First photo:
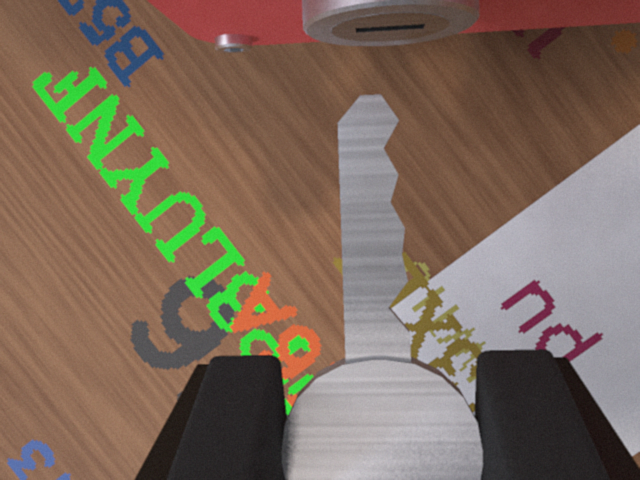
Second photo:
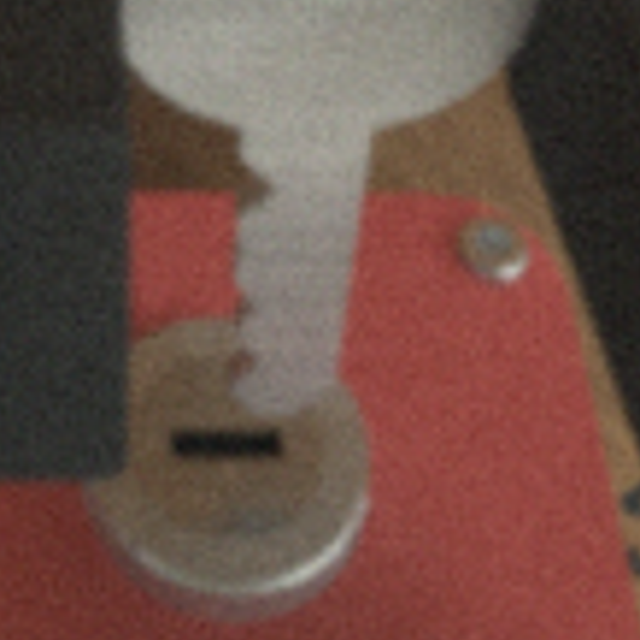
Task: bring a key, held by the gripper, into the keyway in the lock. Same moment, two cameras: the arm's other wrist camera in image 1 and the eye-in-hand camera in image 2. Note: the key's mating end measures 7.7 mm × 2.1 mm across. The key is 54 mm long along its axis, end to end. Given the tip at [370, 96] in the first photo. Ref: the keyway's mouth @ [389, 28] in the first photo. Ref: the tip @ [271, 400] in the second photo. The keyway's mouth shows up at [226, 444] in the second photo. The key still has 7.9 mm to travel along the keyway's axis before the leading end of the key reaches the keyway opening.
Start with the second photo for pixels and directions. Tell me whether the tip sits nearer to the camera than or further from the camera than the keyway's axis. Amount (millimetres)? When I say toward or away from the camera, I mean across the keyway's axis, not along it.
0.9 mm nearer
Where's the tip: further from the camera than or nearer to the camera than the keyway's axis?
Nearer
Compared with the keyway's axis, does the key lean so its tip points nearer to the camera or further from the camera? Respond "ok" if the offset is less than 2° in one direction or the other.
ok
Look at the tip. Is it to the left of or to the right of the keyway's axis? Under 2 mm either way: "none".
Right
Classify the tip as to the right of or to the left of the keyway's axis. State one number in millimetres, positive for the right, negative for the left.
2.7
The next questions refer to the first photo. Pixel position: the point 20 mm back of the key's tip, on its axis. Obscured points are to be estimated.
[375, 267]
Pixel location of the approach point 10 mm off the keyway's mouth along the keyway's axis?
[392, 115]
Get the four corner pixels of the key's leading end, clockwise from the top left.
[360, 95], [380, 94], [380, 96], [360, 97]
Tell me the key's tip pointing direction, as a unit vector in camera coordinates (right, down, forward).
[-0.04, -1.00, -0.09]
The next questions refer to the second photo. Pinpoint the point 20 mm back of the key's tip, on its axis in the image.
[292, 220]
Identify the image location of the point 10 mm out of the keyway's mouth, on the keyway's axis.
[234, 363]
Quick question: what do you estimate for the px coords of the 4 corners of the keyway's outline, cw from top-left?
[169, 428], [281, 428], [284, 460], [171, 460]
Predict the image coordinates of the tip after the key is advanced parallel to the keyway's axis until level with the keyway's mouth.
[264, 463]
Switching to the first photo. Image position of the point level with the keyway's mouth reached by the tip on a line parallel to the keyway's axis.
[368, 26]
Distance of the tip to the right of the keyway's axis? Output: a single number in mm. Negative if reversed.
-2.5
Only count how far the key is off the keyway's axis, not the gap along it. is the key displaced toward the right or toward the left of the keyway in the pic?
toward the left
